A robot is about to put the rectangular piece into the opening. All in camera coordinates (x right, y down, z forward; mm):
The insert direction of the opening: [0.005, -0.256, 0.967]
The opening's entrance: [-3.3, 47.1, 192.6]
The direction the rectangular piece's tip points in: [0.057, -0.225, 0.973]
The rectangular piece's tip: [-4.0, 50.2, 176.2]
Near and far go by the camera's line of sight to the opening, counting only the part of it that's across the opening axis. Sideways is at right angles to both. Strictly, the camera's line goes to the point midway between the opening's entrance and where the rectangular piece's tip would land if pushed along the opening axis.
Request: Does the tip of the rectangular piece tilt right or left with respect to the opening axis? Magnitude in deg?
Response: 3° right

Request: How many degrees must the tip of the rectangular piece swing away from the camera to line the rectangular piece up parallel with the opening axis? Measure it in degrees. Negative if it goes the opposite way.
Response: -2

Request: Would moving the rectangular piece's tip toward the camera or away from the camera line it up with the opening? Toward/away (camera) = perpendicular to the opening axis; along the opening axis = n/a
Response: Away

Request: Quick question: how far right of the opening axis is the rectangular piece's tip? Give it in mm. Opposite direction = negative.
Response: -0.6
